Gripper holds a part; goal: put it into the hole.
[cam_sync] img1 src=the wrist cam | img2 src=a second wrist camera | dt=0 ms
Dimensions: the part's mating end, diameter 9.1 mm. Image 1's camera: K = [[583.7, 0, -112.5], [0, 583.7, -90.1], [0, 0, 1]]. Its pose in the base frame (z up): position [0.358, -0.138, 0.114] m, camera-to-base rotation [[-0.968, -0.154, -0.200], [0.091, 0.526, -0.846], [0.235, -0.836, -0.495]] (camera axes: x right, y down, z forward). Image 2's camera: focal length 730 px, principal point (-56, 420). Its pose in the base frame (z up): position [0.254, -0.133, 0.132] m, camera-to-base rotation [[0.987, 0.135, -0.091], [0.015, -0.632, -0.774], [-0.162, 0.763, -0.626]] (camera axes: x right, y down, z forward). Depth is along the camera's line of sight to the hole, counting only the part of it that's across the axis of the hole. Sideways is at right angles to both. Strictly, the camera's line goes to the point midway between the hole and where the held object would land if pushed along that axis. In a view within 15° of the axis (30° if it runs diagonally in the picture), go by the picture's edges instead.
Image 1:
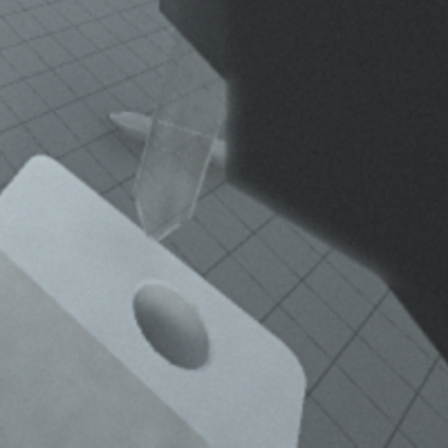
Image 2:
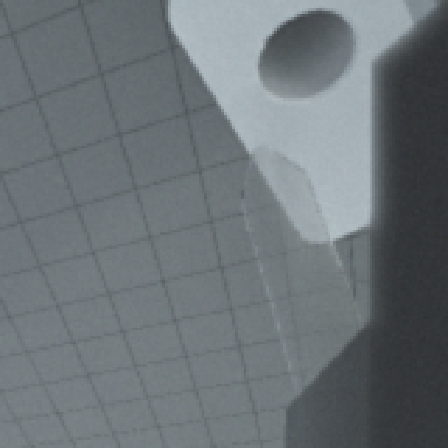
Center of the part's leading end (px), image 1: (152, 235)
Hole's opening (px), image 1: (172, 322)
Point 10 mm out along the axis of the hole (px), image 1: (204, 290)
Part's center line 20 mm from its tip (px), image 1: (178, 146)
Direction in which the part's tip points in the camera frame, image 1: [-0.04, 0.93, 0.37]
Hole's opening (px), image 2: (306, 58)
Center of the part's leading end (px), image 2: (261, 150)
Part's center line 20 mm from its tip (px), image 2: (295, 253)
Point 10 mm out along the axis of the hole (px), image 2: (317, 94)
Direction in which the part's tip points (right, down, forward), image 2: [-0.01, -0.87, 0.49]
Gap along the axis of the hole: 2.2 mm
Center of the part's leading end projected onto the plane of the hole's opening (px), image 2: (259, 142)
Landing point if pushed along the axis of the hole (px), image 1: (146, 242)
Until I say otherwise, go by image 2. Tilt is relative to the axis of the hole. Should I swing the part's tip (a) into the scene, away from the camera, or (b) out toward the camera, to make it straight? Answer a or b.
a
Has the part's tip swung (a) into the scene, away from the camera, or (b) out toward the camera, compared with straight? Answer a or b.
b
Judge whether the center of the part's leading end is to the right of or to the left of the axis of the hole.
Left
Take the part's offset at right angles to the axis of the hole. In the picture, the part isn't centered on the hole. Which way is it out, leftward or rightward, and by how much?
Leftward, 8.2 mm
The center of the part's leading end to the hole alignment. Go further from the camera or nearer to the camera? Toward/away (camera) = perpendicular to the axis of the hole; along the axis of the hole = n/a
Nearer
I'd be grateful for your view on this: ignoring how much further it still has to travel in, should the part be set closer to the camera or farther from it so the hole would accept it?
closer
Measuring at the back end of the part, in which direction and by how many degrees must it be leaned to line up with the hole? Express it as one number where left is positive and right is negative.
+3°
